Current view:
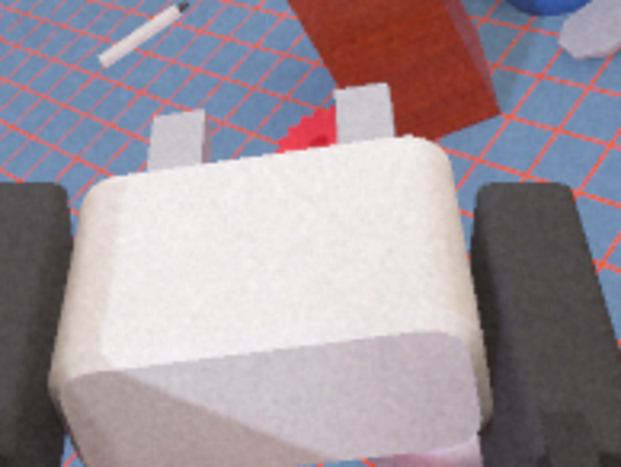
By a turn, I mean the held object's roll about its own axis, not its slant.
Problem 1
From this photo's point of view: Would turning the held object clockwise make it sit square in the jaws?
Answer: Yes
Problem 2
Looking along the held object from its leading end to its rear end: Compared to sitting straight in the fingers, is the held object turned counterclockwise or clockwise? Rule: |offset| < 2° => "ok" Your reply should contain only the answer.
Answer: Clockwise
